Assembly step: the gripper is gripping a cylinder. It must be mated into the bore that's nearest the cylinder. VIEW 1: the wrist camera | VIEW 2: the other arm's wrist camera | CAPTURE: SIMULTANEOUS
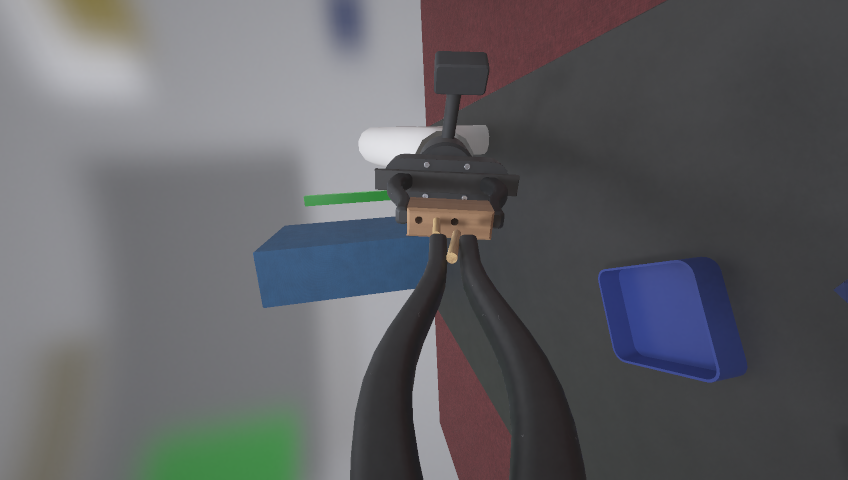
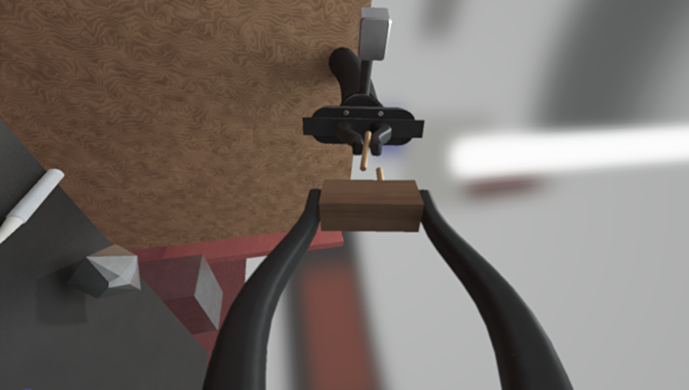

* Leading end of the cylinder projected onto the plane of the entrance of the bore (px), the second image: (363, 186)

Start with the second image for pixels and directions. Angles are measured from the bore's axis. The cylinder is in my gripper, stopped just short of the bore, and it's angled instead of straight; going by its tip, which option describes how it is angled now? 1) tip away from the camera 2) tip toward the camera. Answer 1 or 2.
1

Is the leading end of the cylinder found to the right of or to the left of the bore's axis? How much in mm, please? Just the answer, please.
Right, 0.1 mm
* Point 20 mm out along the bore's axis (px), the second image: (362, 171)
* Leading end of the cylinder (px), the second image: (362, 168)
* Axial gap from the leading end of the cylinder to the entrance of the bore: 20.9 mm
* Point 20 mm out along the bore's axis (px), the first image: (456, 235)
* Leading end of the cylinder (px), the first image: (456, 233)

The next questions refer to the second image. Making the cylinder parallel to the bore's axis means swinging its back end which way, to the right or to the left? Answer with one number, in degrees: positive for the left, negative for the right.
+6.7

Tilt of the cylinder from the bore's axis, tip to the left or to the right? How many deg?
Left, 6.7 degrees
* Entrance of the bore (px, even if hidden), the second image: (363, 188)
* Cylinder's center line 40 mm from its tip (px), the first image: (452, 256)
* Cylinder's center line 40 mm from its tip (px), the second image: (367, 135)
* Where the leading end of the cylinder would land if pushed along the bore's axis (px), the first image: (454, 219)
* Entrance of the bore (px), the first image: (454, 221)

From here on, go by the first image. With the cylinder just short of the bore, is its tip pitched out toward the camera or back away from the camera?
Back away from the camera

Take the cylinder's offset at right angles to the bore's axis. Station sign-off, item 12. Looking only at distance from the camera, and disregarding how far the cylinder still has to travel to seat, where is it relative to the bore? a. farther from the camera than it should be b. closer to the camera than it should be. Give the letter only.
b
